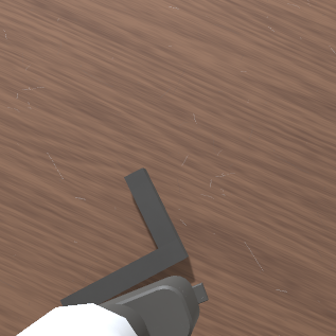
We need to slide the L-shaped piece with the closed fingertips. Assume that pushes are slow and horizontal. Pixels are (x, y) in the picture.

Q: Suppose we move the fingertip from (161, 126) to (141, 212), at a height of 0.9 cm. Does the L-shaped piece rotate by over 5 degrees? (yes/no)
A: yes
